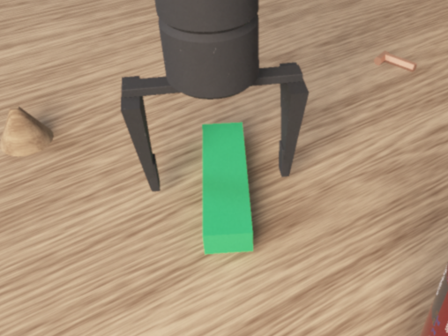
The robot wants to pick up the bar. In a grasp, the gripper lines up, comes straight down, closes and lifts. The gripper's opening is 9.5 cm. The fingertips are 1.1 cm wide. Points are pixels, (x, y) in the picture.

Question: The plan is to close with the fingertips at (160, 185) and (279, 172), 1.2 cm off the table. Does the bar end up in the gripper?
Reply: Yes
